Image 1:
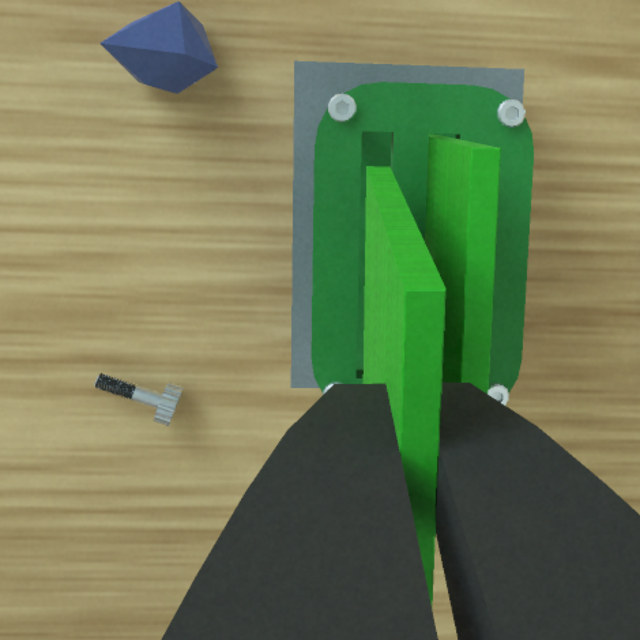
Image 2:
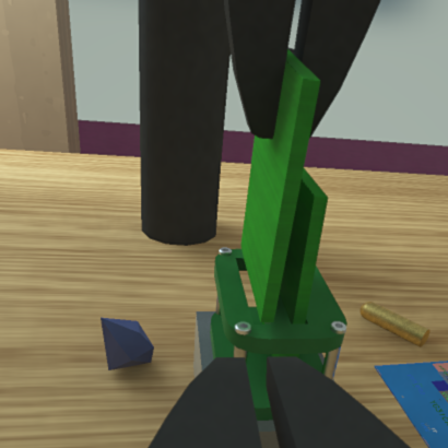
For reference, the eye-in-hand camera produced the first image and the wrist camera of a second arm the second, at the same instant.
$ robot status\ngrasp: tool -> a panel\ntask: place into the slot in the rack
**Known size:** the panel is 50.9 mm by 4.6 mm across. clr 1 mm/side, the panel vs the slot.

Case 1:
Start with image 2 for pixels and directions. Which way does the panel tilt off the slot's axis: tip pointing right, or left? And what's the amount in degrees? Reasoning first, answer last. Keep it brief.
Tip at (255, 280)
50 mm back along its center line: (274, 156)
If it were straight, that would be at (270, 150)
The difference has a component of 4.7 px right
At about 3.01 px/mm, that's 4.7 / 3.01 = 1.6 mm
Its back end leans asin(1.6 / 50) = 2° that way, so its tip points left
=> 2 degrees left
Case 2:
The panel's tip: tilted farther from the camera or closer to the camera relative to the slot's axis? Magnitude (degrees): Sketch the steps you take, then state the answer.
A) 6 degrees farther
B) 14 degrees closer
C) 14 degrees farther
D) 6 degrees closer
If it were straight, the panel would be seen about 62° from end-on
It's seen about 56° from end-on
Its back end leans 62 - 56 = 6° closer to the camera, so its tip points farther from the camera
=> A
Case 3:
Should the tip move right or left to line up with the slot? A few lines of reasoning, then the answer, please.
Tip at (255, 280), slot at (251, 287)
Gap along the axis ≈ 6.2 mm
Pushed straight in, it lands at (253, 294)
Its miss has a component of 3.0 px right
Scale that way ≈ 2.5 px/mm
Offset = 3.0 / 2.5 = 1.2 mm
=> Left
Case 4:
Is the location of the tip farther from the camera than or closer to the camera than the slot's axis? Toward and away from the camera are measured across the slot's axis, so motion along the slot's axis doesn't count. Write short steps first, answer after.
Tip at (255, 280), slot at (251, 287)
Gap along the axis ≈ 6.2 mm
Pushed straight in, it lands at (253, 294)
Its miss has a component of 6.6 px closer to the camera
Scale that way ≈ 1.24 px/mm
Offset = 6.6 / 1.24 = 5.3 mm
=> Closer
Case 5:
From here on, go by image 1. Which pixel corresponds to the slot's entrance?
(374, 258)
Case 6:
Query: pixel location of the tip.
(375, 289)
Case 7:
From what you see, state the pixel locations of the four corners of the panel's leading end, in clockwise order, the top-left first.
(366, 166), (389, 166), (384, 403), (362, 403)
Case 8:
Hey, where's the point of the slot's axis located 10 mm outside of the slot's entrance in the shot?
(377, 266)
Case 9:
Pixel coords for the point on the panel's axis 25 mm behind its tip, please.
(384, 332)
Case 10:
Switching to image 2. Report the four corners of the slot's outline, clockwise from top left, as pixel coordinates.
(235, 258), (249, 258), (271, 324), (253, 324)
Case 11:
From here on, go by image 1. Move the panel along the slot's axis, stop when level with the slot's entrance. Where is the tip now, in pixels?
(374, 283)
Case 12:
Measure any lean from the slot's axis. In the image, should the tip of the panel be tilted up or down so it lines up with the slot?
down
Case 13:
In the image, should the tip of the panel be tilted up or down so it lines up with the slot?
down
